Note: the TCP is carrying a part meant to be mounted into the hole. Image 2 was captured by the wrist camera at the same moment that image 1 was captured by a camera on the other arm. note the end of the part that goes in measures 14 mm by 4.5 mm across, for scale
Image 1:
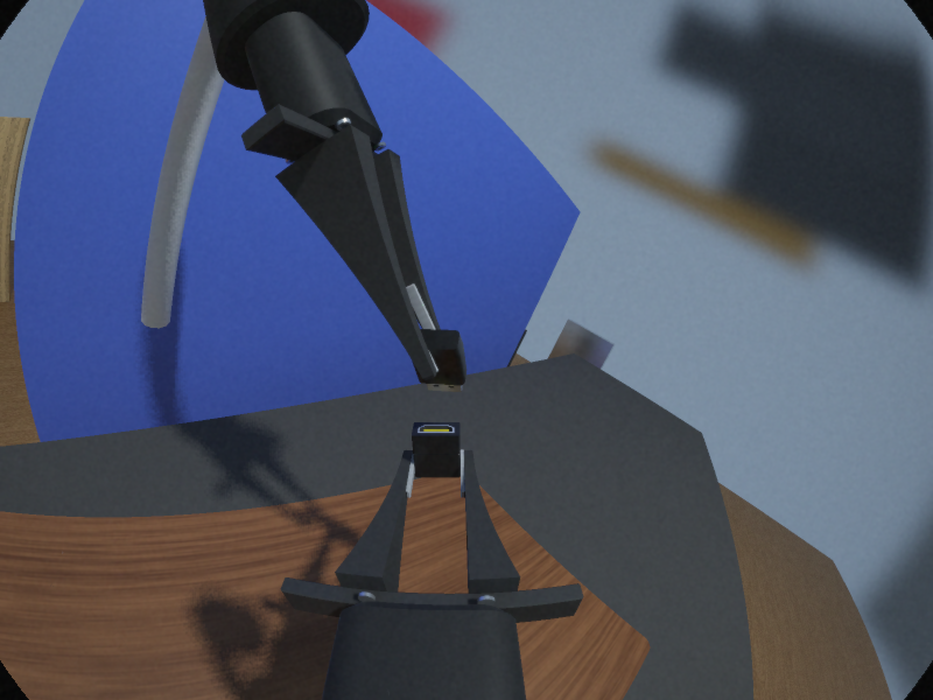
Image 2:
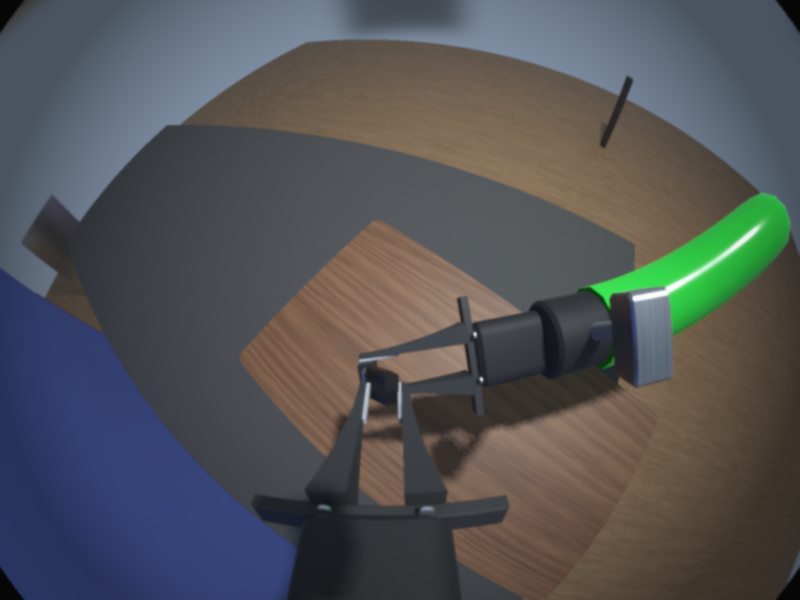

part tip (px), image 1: (445, 386)
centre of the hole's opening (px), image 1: (436, 428)
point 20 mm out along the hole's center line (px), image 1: (434, 388)
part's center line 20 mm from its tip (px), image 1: (438, 359)
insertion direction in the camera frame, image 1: [0.00, 0.95, 0.32]
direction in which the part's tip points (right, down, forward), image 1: [0.08, 0.60, 0.80]
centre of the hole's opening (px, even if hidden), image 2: (367, 379)
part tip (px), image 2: (364, 378)
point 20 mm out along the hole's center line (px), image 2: (364, 386)
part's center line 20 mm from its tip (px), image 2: (381, 385)
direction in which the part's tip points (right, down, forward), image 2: [-0.56, 0.04, 0.83]
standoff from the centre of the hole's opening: 21 mm
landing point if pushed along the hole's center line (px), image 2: (368, 372)
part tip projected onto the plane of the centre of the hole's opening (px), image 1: (447, 430)
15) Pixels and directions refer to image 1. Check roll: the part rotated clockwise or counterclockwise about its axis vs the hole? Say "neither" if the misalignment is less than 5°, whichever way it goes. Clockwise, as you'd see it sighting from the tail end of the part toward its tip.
clockwise
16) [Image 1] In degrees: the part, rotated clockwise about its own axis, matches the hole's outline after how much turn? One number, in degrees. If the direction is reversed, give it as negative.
-9
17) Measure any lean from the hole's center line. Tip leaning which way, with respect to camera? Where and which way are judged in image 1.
Away from the camera.
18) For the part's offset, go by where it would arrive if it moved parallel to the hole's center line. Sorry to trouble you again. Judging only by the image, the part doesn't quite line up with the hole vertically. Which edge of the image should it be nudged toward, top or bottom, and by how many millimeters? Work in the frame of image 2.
Bottom, 5 mm
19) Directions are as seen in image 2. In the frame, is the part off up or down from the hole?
up
